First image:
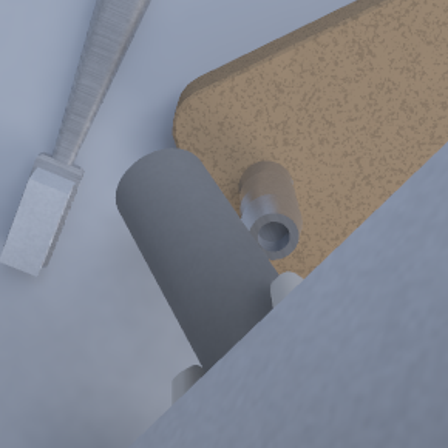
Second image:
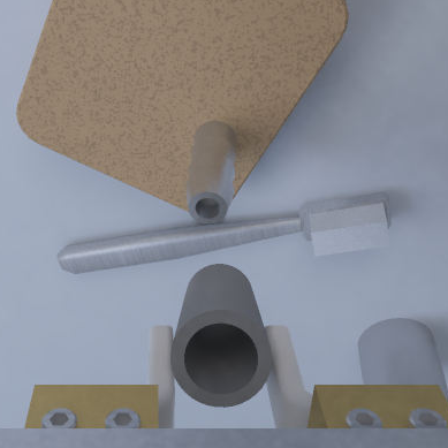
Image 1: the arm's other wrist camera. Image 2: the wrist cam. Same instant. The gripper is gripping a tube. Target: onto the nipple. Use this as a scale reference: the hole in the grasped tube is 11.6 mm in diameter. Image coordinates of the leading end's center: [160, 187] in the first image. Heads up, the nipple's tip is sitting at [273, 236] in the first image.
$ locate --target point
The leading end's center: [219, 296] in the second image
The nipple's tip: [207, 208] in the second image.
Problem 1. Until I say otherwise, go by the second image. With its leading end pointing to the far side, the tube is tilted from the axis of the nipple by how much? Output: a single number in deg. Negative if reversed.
32

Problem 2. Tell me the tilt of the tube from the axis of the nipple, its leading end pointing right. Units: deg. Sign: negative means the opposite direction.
0

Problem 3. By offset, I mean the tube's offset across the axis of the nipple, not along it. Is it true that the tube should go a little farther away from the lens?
No

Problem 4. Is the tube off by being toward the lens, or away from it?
Away from the lens, 21.5 mm.

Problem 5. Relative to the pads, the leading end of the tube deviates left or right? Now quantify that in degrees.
Right, 5°
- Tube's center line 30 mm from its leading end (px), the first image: [235, 310]
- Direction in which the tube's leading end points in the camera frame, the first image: [-0.36, -0.64, 0.68]
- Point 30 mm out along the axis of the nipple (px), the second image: [197, 301]
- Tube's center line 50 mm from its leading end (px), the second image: [220, 354]
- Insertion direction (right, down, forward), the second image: [0.12, -0.66, 0.74]
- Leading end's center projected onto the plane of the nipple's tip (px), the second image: [220, 281]
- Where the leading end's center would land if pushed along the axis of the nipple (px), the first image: [162, 178]

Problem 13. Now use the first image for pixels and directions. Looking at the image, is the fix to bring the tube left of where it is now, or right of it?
The fix is to bring it right.

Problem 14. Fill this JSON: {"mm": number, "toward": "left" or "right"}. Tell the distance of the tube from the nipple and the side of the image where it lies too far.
{"mm": 19.3, "toward": "left"}

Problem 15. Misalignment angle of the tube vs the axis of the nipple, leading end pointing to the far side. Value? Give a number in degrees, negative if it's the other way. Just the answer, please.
-23

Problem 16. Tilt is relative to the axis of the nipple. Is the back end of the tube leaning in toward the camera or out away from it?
away
